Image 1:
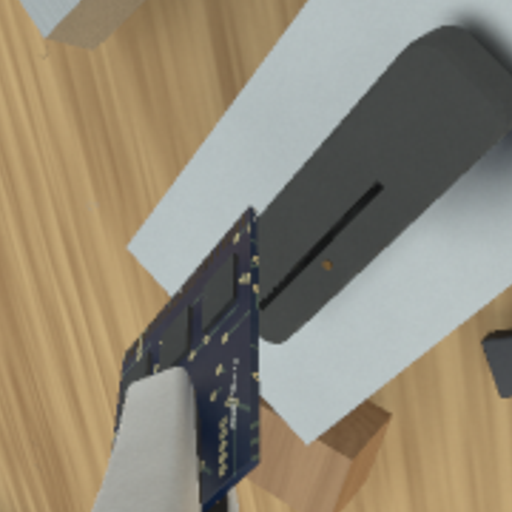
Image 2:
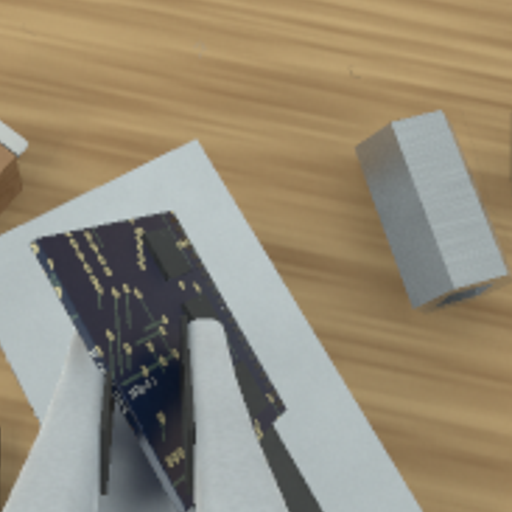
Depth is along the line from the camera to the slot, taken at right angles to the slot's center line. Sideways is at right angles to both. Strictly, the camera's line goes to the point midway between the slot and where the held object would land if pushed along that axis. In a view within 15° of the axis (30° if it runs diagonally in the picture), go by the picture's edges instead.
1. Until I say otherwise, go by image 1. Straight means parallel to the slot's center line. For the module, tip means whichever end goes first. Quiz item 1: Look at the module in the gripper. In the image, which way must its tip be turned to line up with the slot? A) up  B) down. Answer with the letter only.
B
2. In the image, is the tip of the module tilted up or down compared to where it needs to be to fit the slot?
up
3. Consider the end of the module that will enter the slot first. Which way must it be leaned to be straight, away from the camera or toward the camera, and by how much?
Toward the camera, 15°
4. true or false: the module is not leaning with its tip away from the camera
false
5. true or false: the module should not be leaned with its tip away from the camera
true
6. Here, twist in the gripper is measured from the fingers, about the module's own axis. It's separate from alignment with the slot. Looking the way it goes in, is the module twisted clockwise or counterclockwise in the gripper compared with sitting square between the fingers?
It's twisted counterclockwise in the gripper.
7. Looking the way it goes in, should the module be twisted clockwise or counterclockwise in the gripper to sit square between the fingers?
It should be twisted clockwise in the gripper.
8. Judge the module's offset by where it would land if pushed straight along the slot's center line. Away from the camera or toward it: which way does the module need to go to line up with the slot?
toward
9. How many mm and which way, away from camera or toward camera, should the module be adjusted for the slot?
3.0 mm toward the camera.
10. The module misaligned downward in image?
No
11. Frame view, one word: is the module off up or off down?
up
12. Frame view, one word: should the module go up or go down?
down
